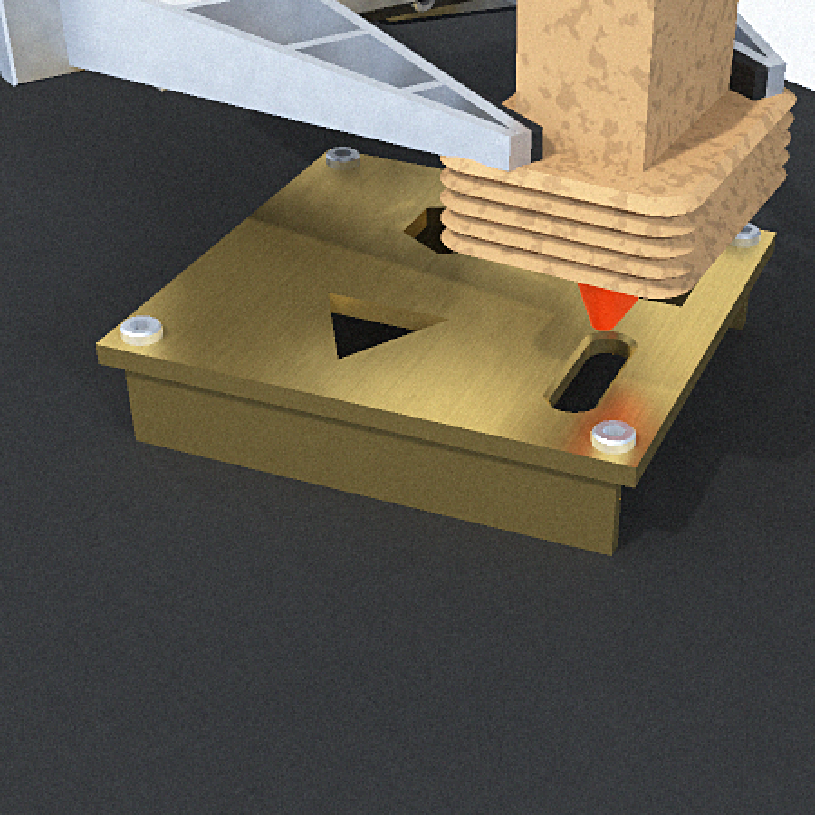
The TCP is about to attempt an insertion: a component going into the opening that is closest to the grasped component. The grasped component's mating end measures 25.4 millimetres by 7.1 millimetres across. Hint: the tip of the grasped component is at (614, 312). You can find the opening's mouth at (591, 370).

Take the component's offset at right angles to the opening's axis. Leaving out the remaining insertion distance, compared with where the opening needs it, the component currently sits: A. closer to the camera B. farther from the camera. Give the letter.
B
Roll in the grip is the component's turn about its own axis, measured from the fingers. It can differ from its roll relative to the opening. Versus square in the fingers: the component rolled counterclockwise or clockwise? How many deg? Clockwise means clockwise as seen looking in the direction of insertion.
28 degrees counterclockwise
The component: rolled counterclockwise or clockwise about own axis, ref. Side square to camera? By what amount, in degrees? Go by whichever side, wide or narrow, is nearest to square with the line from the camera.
21 degrees clockwise
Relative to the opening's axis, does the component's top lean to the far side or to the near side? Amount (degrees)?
0 degrees
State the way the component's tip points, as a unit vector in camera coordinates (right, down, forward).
[-0.04, 0.76, 0.65]
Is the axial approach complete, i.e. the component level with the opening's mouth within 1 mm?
No
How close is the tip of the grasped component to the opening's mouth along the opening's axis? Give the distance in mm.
8 mm
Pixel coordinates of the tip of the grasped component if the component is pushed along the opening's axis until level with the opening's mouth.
(611, 355)
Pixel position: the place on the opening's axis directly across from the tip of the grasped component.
(594, 326)
